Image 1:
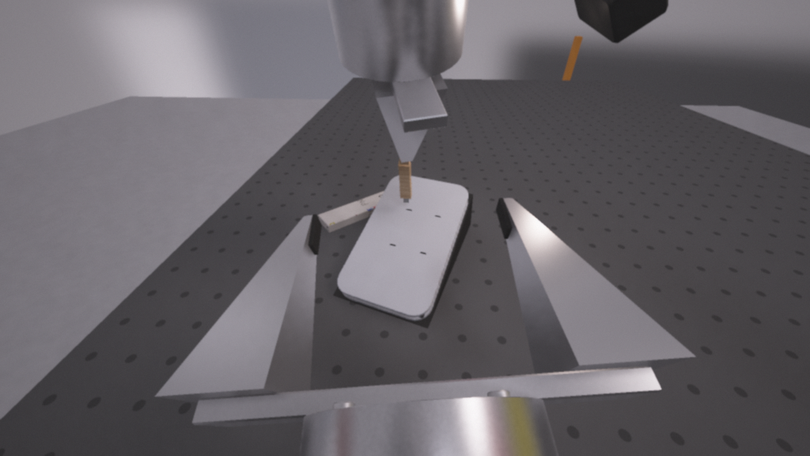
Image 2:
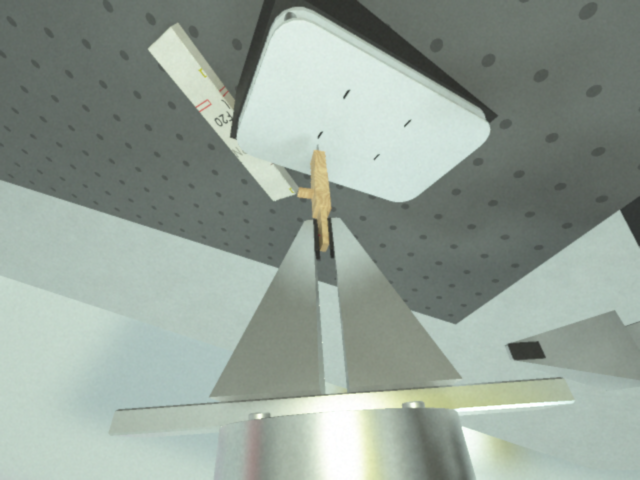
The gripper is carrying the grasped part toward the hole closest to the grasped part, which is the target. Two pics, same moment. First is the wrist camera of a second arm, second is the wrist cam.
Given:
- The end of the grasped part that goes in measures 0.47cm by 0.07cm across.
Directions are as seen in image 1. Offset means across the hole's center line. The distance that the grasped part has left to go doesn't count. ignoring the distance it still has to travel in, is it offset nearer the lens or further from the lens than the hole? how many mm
further from the lens, 2.0 mm
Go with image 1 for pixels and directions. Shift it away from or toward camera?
Toward
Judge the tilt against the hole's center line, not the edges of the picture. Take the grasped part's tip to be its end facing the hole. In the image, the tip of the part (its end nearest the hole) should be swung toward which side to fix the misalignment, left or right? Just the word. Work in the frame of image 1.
right
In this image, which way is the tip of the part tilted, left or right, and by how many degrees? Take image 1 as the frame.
Left, 5 degrees
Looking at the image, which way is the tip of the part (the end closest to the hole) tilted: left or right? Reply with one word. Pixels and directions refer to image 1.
left
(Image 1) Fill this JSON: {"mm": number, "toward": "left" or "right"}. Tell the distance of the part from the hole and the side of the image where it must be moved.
{"mm": 1.1, "toward": "right"}
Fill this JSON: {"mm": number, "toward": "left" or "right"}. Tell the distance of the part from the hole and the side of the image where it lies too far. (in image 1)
{"mm": 1.1, "toward": "left"}
